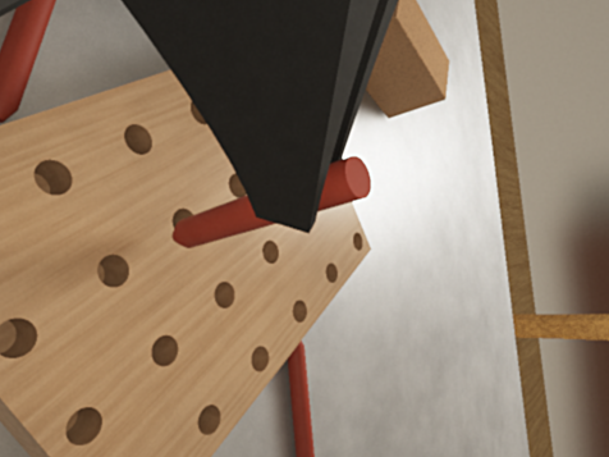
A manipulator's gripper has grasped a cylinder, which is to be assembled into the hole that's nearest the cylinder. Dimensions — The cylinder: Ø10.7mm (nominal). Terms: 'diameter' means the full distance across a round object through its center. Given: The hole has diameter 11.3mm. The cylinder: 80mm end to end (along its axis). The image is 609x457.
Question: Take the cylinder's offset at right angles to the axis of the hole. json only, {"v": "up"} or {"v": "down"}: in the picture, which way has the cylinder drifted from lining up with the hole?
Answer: {"v": "down"}

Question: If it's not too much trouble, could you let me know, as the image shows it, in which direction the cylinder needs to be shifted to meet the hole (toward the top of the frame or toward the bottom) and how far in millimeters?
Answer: Toward the top of the frame, 5 mm

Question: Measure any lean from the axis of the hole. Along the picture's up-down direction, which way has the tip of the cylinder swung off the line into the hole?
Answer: Downward

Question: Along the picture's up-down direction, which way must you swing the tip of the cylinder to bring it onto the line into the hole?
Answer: Upward

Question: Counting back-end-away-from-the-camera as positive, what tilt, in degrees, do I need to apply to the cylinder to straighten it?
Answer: 2 degrees

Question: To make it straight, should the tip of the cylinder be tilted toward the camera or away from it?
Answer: The tip should be tilted 2° toward the camera.

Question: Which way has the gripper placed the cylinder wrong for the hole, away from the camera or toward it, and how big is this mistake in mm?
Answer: Toward the camera, 10 mm.

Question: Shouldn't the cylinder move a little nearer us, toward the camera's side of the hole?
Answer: No
